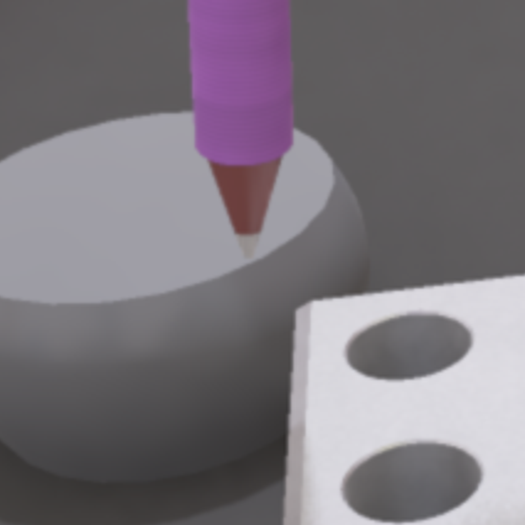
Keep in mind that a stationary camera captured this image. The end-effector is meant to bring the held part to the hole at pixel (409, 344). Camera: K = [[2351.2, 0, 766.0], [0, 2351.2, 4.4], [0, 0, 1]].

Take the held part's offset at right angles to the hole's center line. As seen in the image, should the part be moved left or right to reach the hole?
Right
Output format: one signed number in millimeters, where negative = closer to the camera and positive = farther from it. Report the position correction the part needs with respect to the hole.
4.6
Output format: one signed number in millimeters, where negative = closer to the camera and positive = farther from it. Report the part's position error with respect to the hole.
-4.6
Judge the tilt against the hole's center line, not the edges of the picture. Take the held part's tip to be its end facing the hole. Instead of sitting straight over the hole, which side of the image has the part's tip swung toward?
Left
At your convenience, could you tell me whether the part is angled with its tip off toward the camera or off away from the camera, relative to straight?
Away
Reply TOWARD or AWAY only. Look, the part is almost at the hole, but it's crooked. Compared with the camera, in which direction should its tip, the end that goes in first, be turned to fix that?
TOWARD
